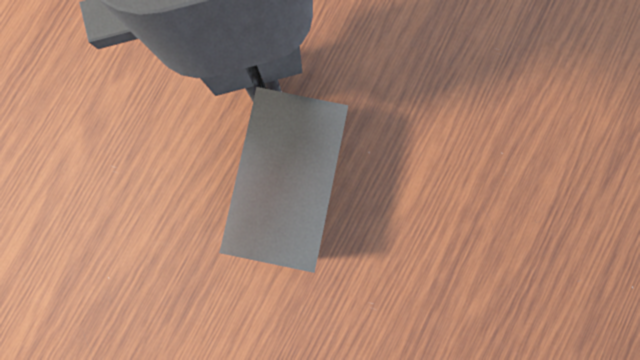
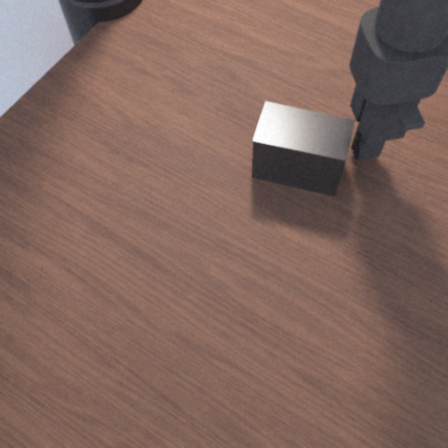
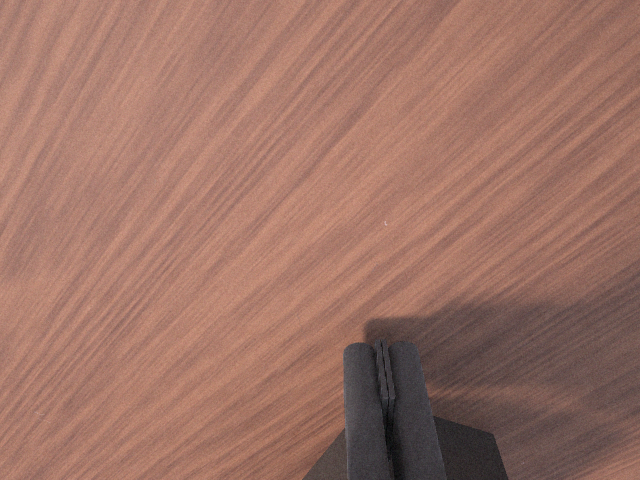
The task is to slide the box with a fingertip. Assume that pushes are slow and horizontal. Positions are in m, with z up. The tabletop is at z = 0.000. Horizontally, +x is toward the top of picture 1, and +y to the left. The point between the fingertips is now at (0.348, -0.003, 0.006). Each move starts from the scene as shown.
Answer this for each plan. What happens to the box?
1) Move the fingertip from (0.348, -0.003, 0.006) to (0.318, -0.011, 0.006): It slides along with almost no turn.
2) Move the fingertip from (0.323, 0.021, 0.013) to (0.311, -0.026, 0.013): It slides, and turns clockwise by about 55° (seen from above).
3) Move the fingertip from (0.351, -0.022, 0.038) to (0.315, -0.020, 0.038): It slides along with almost no turn.
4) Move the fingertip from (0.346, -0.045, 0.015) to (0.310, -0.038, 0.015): It slides, and turns clockwise by about 15° (seen from above).
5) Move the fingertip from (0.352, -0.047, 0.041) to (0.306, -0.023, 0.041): It slides along with almost no turn.
